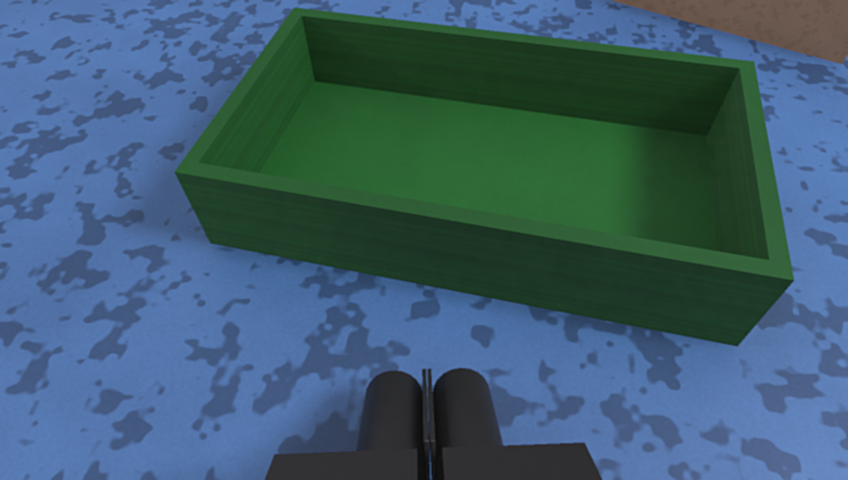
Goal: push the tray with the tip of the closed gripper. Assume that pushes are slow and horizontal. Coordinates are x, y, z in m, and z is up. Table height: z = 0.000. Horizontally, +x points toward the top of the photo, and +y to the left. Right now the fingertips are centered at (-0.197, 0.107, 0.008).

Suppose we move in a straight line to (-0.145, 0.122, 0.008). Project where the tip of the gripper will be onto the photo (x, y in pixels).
(372, 206)

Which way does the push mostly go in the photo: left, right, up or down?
up

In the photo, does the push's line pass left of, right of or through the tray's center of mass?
Left of it

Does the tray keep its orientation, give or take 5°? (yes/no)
no
